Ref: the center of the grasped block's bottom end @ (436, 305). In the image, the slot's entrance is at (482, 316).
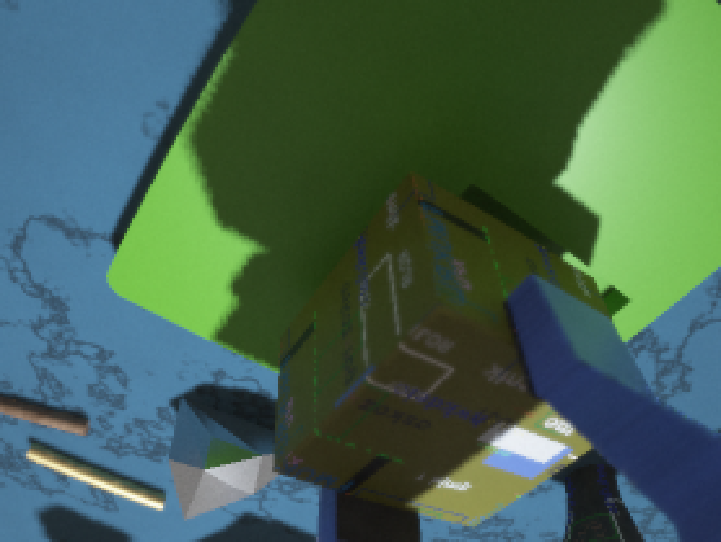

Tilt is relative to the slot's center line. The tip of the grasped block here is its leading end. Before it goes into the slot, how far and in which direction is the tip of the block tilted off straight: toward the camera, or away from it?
2° toward the camera
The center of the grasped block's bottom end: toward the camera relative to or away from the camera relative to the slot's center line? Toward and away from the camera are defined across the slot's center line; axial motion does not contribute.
toward
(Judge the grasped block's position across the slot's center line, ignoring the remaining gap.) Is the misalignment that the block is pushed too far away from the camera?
No
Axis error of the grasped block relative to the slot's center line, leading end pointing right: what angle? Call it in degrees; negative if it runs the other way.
-5
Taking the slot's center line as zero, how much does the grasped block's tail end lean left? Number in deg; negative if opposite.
-5
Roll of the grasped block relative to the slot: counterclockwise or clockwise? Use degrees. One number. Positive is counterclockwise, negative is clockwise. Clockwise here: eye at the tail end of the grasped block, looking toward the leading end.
2
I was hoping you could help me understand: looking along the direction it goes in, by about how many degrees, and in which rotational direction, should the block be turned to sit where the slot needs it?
2° clockwise
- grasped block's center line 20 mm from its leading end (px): (450, 381)
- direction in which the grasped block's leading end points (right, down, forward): [0.00, -0.69, 0.72]
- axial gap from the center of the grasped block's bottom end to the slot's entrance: 4.6 mm
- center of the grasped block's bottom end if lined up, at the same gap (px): (484, 331)
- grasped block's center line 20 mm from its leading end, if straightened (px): (441, 380)
